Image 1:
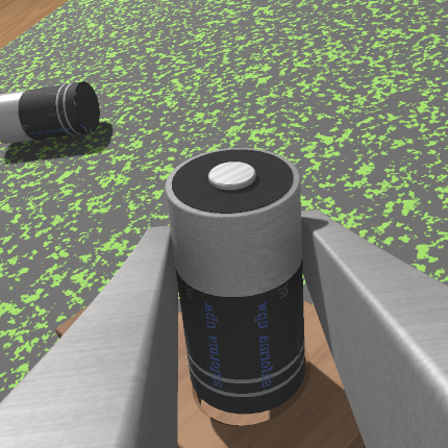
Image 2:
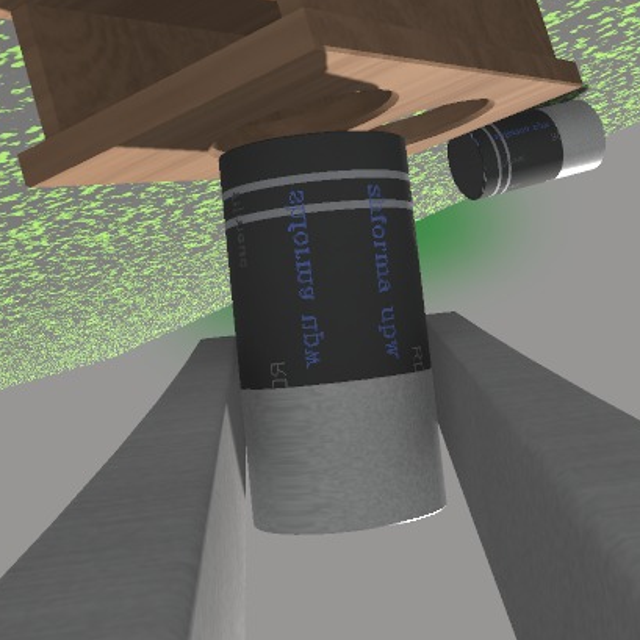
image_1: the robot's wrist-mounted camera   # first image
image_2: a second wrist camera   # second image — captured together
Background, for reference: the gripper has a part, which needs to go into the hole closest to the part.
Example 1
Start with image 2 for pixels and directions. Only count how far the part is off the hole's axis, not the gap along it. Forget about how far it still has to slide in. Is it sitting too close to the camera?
Yes
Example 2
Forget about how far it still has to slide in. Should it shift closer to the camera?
No
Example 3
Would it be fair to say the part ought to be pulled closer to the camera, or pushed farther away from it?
pushed
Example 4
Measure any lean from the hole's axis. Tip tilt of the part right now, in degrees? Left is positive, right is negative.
-10.7°
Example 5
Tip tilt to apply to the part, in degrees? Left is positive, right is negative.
+10.7°
